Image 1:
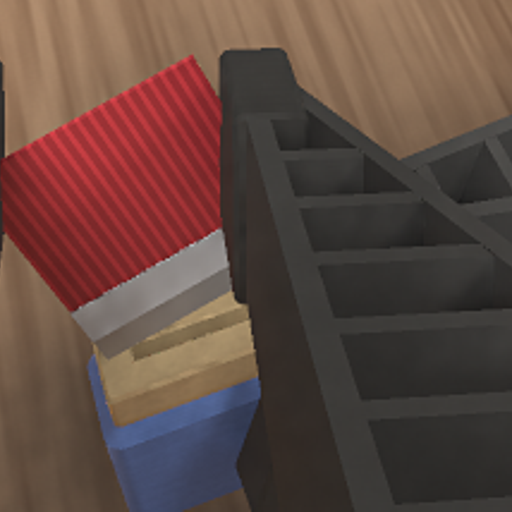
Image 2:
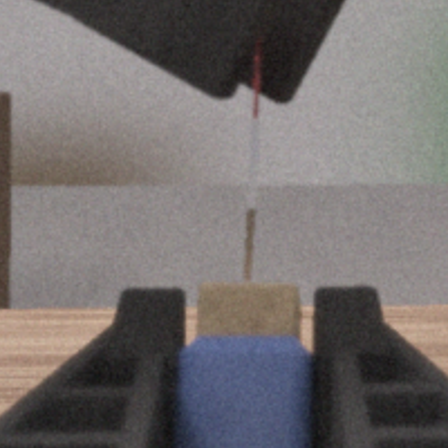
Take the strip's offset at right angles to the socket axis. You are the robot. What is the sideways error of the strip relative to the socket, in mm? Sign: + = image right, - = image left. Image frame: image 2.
-0.9 mm

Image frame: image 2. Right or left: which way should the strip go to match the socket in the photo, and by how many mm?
Right, 0.9 mm

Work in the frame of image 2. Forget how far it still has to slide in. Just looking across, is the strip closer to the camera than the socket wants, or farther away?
farther away

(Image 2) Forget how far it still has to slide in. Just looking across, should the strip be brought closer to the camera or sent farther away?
closer

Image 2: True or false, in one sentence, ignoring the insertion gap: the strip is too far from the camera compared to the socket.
True, it is too far from the camera.

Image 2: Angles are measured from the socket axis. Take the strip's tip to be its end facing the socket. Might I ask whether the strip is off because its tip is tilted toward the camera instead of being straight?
Yes
